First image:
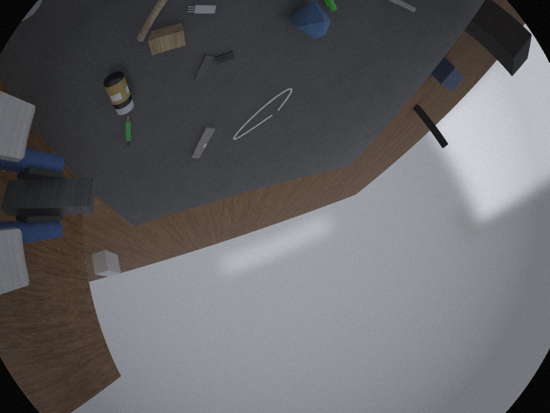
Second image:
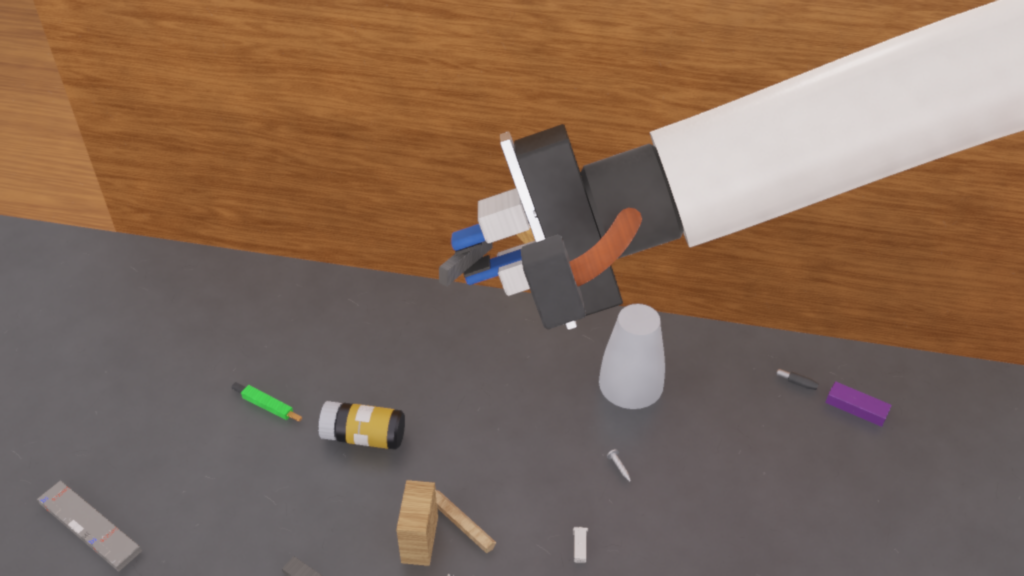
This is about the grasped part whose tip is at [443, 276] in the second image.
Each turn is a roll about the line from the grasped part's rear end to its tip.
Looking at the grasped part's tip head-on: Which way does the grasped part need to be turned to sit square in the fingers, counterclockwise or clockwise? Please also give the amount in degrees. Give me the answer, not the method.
counterclockwise, 28°
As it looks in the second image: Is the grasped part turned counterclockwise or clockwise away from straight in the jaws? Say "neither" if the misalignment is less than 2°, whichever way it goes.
clockwise
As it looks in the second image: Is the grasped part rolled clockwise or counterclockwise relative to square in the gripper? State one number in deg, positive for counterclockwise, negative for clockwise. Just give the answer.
-28
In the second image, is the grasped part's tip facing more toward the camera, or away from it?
toward
